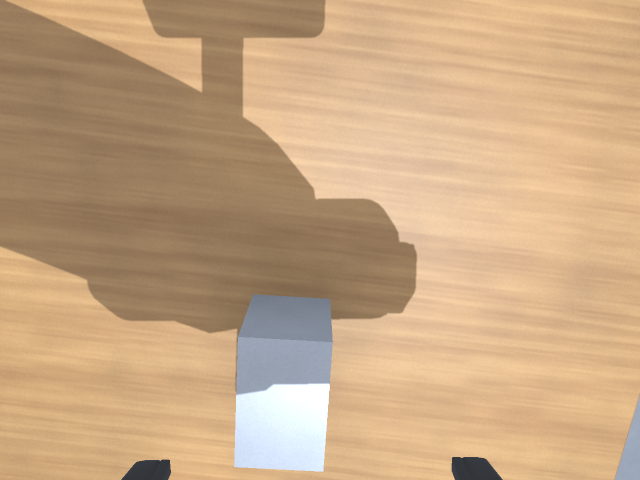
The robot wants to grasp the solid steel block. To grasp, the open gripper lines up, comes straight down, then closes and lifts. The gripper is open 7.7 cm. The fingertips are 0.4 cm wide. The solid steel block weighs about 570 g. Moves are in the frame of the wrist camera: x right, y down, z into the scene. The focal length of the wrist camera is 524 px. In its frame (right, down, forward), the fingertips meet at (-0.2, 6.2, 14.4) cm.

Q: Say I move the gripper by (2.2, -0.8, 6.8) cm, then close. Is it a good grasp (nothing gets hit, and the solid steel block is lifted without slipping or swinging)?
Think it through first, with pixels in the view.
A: Open fingertips: (273, 374) and (464, 372)
Their height above the table: 1.8 cm
Way in: a finger hits the solid steel block at (266, 413).
Answer: No.
